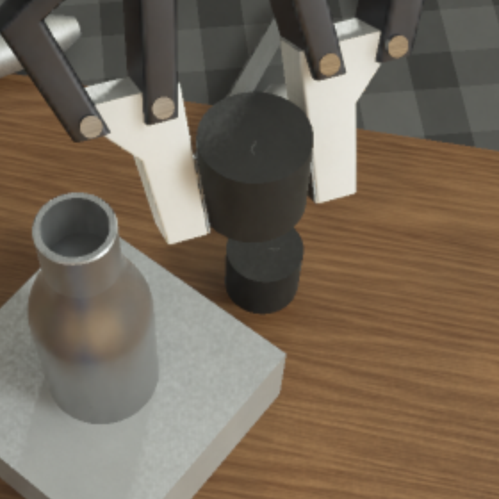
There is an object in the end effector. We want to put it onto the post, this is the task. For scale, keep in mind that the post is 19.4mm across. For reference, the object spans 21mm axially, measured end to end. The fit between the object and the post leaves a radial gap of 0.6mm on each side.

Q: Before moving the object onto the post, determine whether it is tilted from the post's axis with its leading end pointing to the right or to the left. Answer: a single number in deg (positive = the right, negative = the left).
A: 0.6

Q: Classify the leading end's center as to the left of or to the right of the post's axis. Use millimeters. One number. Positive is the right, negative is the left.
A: 40.1

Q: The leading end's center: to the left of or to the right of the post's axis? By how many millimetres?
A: Right, 40.1 mm

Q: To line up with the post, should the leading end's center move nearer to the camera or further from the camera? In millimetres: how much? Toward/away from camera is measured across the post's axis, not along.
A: Nearer, 3.9 mm
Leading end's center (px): [251, 198]
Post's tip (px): [74, 227]
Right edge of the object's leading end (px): [305, 195]
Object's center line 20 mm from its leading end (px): [254, 140]
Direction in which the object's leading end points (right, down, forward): [0.04, 0.48, 0.87]
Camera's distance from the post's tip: 24.0 cm
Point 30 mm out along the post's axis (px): [58, 145]
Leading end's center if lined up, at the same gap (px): [73, 222]
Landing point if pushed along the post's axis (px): [251, 202]
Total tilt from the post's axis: 2.4°
